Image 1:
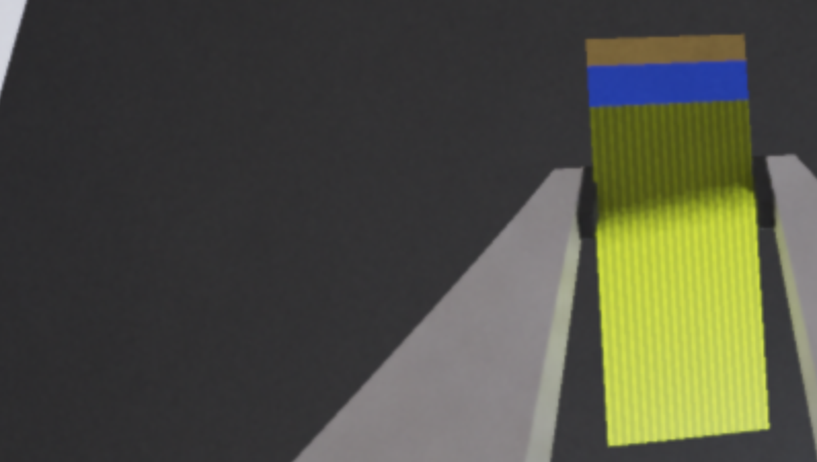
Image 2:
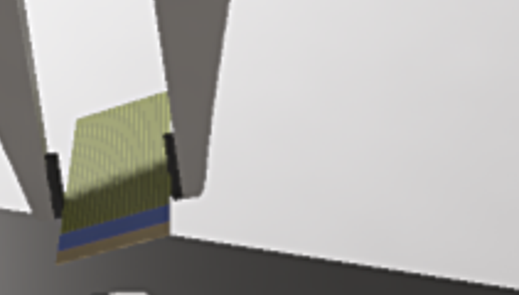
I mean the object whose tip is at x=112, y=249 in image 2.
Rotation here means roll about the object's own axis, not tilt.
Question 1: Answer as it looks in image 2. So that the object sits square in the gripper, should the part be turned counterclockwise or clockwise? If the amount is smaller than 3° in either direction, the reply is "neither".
clockwise

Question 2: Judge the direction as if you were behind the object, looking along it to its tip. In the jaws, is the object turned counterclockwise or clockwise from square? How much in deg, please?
clockwise, 8°

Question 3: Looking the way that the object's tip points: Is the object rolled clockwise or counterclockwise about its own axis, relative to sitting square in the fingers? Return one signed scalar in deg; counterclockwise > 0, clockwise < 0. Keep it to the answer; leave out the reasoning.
-8
